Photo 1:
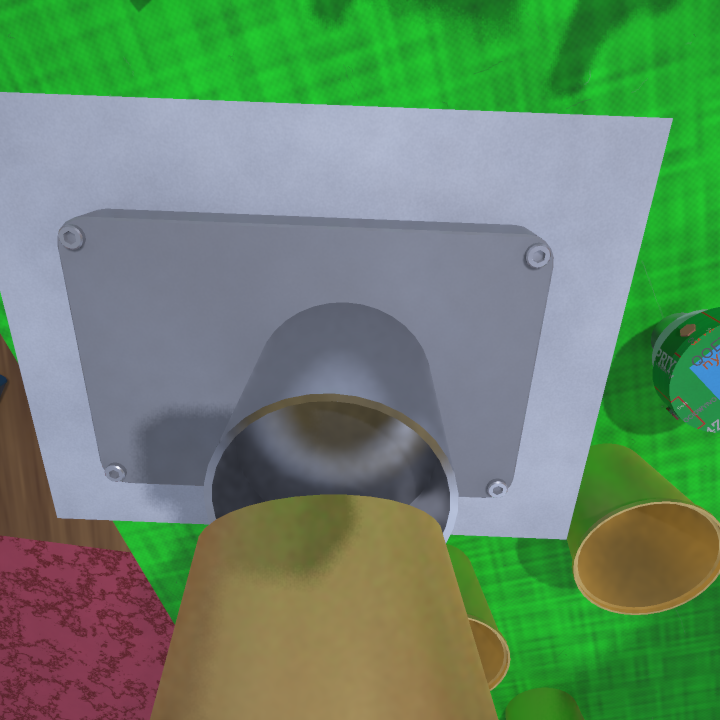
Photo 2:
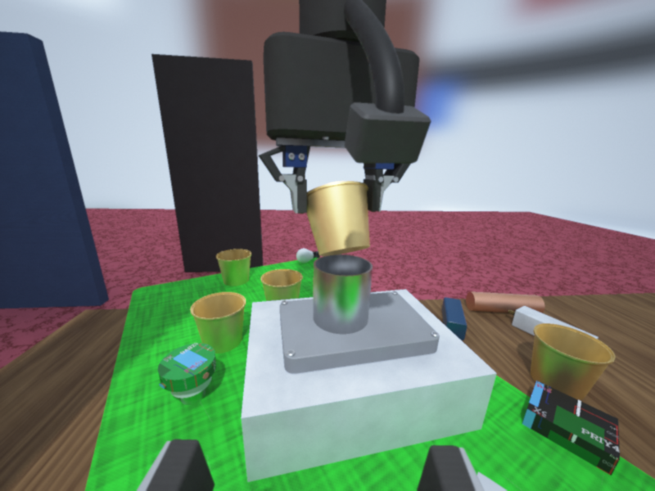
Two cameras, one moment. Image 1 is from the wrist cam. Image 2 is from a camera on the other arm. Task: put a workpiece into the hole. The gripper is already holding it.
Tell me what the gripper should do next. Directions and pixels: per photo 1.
Tilt the workpiece's tail end 7.5 degrees to the left and 26.4 degrees nearer to the camera, pivoting on its leading end. Then guide it straight in.
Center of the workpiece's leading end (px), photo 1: (322, 546)
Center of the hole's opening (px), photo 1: (330, 505)
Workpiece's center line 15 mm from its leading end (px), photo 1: (323, 631)
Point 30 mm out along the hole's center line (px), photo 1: (318, 624)
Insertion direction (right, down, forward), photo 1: [0.02, -0.41, 0.91]
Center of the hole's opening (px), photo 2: (342, 264)
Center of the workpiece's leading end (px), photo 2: (344, 251)
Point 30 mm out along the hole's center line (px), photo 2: (344, 233)
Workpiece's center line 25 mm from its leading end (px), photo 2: (339, 224)
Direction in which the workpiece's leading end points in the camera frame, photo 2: [0.17, 0.98, -0.13]
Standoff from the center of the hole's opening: 13.1 mm
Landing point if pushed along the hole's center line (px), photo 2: (344, 264)
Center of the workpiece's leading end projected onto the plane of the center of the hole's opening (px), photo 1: (327, 502)
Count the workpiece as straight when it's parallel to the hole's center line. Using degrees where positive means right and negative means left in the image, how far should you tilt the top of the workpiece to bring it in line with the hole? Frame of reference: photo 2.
12.8°
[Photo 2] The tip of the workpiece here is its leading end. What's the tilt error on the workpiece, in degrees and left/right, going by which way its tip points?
12.8° right
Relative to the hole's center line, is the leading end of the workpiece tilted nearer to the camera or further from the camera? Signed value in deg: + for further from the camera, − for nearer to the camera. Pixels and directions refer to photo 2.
-24.4
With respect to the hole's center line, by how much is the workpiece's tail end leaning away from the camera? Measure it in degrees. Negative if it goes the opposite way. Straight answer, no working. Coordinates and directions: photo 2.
24.4
